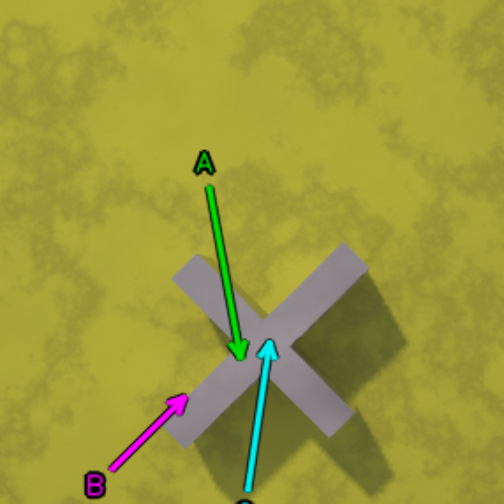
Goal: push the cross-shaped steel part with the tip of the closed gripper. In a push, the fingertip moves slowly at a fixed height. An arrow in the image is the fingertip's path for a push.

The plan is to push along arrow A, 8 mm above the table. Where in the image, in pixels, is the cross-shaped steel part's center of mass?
[268, 344]

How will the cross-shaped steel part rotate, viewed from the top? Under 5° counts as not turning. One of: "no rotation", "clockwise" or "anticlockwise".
anticlockwise
